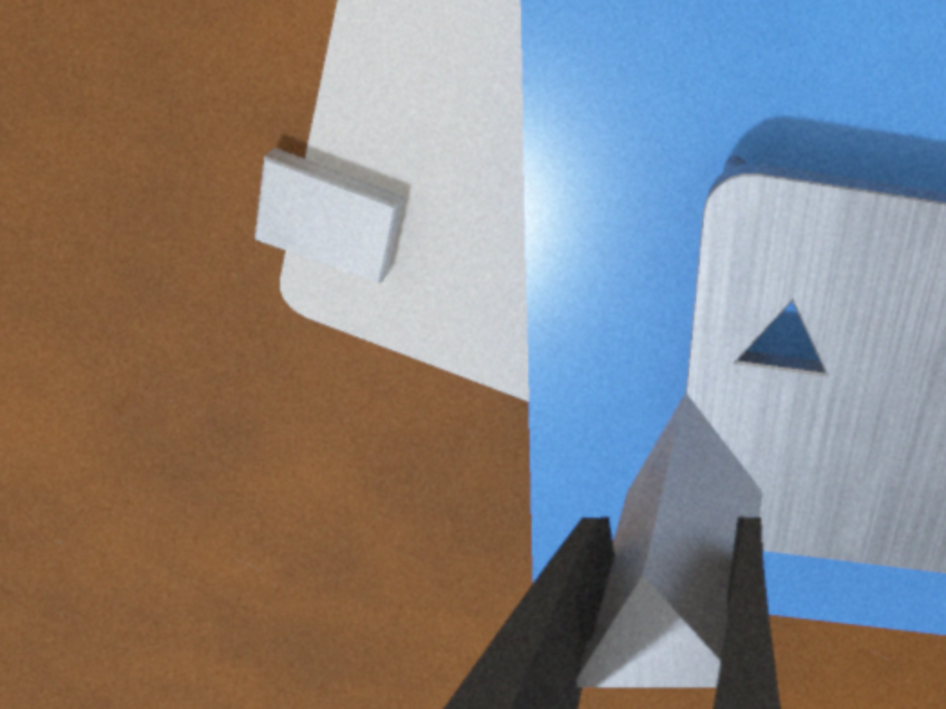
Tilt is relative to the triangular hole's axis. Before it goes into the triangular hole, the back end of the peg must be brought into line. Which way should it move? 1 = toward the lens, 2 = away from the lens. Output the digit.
2
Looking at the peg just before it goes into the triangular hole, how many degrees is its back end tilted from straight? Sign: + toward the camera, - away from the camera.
+5°
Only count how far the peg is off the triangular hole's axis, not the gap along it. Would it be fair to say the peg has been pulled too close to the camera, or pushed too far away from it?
pulled
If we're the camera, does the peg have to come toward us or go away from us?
away from us
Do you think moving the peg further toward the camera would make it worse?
Yes
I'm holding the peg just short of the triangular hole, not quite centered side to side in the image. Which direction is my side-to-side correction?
Rightward.
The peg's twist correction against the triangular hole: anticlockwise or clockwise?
The twist correction is clockwise.
